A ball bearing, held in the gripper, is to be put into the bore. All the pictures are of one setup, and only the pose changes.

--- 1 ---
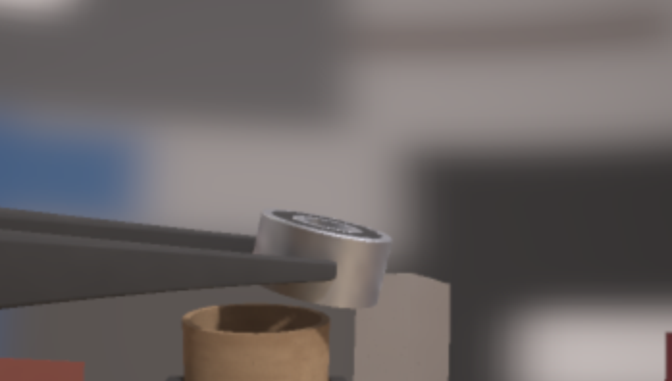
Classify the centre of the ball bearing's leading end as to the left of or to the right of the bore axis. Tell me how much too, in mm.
14.2 mm right
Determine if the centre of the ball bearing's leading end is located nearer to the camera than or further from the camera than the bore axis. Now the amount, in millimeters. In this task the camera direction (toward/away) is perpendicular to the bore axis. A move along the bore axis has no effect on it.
1.0 mm nearer
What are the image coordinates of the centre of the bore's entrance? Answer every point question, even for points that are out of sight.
[256, 317]
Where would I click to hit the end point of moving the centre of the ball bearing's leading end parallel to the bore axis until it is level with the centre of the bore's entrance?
[313, 319]

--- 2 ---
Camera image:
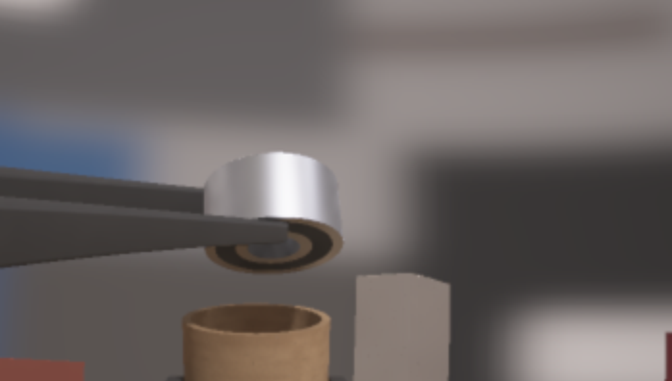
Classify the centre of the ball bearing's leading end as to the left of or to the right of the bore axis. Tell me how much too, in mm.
4.3 mm right
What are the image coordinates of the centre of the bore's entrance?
[256, 317]
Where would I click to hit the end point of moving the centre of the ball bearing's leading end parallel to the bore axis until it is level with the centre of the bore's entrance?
[273, 325]

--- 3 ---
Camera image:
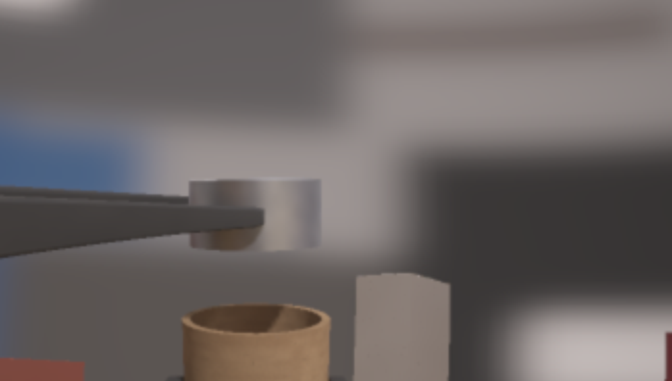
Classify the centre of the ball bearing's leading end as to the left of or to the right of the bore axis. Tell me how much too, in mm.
0.1 mm left
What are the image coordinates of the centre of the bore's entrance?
[256, 317]
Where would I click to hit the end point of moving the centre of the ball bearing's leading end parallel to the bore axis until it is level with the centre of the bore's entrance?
[255, 317]

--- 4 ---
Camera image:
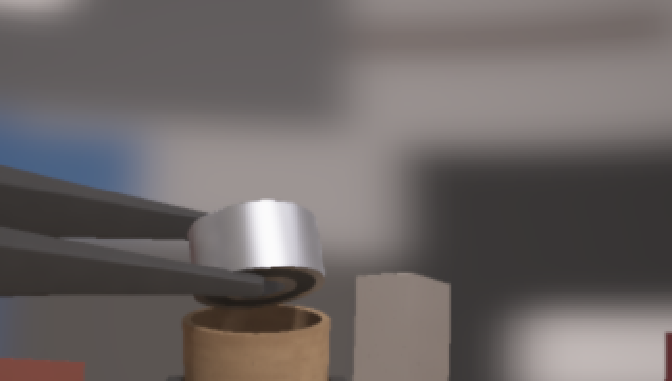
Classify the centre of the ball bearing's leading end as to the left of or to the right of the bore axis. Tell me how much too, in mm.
0.9 mm right
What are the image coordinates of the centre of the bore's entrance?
[256, 317]
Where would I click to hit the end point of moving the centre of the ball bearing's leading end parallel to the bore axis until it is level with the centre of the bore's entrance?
[259, 320]

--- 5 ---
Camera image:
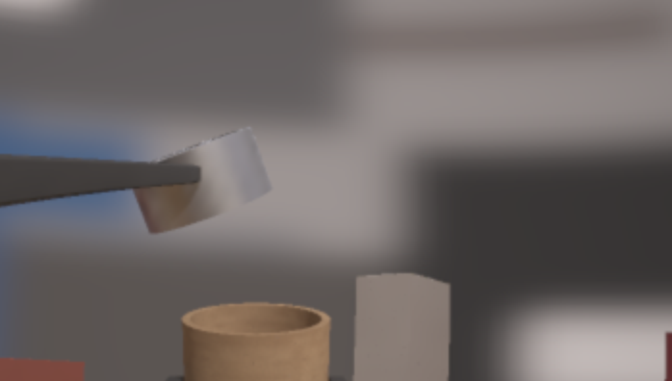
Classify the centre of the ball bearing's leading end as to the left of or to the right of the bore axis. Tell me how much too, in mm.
11.2 mm left
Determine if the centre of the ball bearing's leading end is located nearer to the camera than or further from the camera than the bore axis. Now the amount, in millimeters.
2.0 mm further
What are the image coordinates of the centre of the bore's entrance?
[256, 317]
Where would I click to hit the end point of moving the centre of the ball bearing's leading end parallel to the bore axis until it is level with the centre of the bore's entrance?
[211, 316]

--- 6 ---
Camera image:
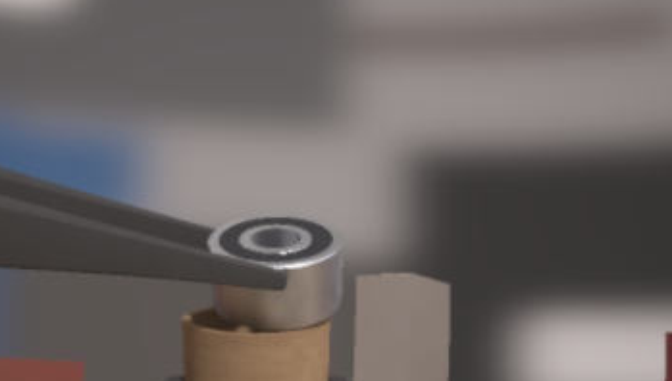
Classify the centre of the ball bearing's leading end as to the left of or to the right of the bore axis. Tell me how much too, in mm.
5.1 mm right
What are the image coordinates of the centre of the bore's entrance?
[256, 317]
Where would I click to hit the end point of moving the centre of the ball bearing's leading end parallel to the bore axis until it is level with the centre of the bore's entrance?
[276, 316]

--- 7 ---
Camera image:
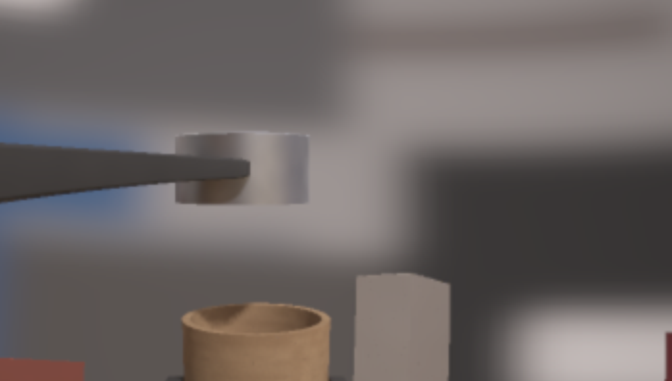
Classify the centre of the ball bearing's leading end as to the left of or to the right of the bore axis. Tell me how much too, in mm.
3.3 mm left
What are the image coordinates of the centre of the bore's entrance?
[256, 317]
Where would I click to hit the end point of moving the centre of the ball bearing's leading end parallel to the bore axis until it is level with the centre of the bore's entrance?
[242, 318]

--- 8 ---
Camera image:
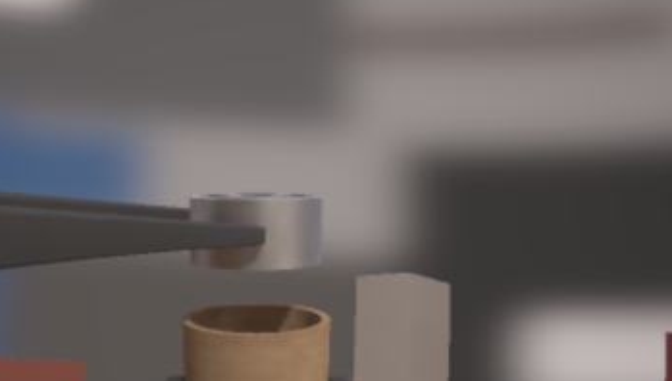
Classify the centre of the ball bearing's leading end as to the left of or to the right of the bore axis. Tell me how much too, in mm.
0.0 mm
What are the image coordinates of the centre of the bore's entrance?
[256, 317]
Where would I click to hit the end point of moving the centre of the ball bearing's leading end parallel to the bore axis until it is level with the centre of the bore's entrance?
[256, 317]
